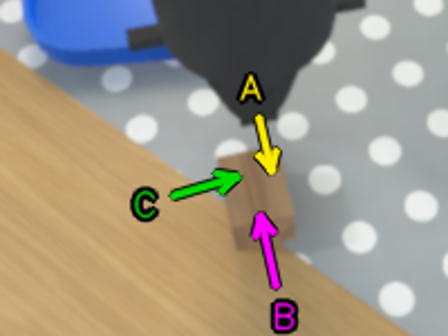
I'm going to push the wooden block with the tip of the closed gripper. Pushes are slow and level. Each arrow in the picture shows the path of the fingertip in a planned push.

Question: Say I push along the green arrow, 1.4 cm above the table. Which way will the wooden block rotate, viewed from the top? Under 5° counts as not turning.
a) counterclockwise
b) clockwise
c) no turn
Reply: b
